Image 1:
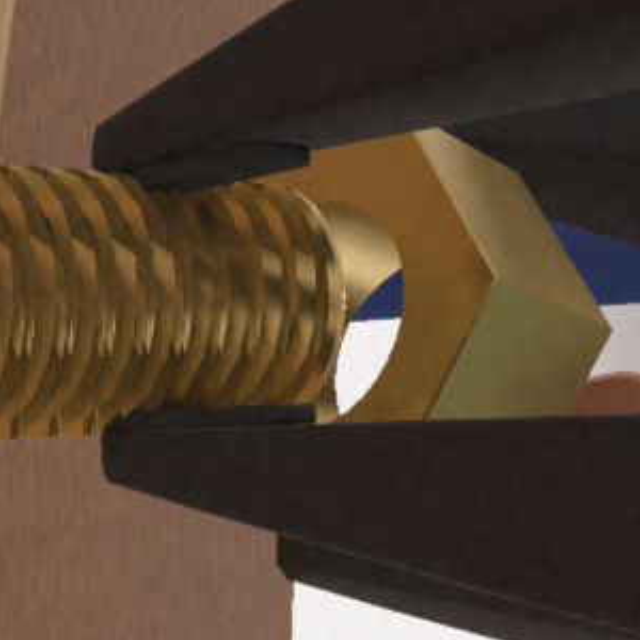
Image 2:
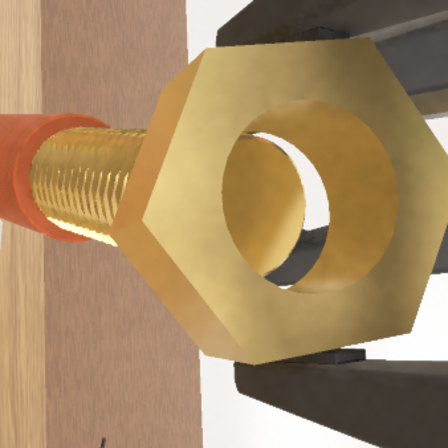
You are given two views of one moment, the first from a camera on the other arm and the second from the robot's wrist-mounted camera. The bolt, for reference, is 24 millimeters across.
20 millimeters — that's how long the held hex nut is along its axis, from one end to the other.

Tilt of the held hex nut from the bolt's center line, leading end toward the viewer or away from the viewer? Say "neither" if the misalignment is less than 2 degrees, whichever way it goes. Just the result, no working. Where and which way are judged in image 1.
Toward
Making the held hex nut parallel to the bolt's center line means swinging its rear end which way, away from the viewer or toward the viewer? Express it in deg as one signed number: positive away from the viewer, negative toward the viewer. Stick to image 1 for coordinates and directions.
-7
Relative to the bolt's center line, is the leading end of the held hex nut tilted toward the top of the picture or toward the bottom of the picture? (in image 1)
Up
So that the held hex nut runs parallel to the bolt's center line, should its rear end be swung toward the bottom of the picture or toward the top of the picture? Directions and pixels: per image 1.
Up
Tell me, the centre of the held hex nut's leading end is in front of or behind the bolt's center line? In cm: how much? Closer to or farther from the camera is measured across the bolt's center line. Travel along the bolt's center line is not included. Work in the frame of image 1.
Behind, 0.30 cm
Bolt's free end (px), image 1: (266, 305)
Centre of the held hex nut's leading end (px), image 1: (303, 317)
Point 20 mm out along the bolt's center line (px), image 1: (415, 306)
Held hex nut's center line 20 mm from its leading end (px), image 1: (421, 361)
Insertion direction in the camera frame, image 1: [-0.85, 0.06, -0.52]
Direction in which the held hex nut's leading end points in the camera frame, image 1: [-0.76, -0.16, -0.63]
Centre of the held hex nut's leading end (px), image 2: (255, 213)
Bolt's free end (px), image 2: (247, 210)
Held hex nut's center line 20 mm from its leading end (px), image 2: (312, 197)
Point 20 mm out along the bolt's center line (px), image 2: (322, 223)
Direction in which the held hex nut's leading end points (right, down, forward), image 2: [-0.34, -0.01, 0.94]
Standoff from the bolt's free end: 0.74 cm
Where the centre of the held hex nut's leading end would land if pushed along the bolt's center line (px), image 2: (230, 209)
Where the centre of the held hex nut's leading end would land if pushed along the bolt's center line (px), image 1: (246, 317)
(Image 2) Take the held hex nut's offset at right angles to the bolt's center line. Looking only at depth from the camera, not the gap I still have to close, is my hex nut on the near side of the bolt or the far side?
It's on the near side.
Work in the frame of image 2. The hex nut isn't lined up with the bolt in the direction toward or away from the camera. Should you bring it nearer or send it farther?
Farther
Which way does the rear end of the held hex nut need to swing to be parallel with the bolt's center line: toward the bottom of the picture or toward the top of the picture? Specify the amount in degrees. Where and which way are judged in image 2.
Down, 9 degrees
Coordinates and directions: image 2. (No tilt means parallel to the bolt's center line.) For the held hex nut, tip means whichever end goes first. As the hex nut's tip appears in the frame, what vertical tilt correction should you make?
Tip tilted up
